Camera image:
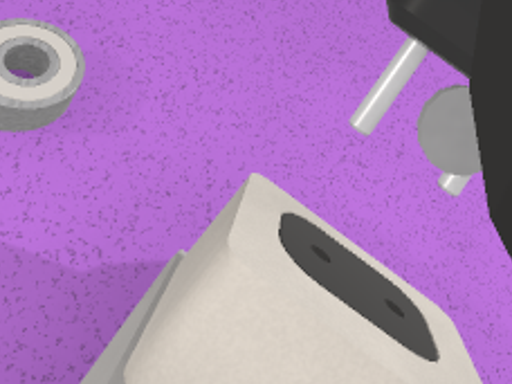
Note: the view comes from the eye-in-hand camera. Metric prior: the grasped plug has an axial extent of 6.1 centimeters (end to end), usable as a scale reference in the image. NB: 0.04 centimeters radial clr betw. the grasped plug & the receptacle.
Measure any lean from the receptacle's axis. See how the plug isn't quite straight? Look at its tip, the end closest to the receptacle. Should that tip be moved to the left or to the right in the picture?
Left

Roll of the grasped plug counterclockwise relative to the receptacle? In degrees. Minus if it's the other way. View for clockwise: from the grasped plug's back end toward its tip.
0

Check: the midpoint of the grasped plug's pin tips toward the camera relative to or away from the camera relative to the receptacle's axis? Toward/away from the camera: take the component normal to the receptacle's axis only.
Toward

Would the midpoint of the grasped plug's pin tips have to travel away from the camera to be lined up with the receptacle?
Yes

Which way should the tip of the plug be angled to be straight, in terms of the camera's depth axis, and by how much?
Toward the camera, 2°

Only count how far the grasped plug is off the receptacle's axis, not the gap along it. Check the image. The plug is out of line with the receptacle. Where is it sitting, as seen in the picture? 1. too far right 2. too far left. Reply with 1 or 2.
2

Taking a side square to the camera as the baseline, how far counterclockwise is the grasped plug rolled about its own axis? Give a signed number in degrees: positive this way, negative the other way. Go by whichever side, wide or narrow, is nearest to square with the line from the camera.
14
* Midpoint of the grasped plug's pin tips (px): (402, 160)
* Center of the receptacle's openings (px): (357, 281)
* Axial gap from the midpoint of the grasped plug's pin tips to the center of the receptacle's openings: 25.7 mm
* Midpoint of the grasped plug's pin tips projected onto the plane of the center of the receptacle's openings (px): (307, 284)
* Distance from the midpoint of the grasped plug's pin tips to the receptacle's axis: 23.1 mm
